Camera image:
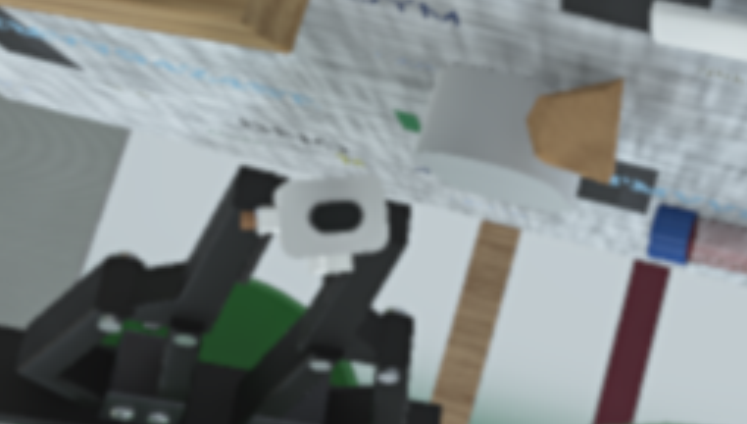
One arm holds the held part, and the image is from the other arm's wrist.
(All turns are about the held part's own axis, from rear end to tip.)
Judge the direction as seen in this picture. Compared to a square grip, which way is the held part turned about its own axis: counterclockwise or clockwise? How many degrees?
19 degrees counterclockwise
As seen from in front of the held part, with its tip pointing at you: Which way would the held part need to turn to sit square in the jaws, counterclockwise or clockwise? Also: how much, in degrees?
19 degrees clockwise
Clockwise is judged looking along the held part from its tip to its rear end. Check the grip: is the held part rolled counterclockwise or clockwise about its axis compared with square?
Counterclockwise
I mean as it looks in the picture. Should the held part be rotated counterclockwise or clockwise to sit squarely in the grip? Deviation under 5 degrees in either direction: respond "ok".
Clockwise
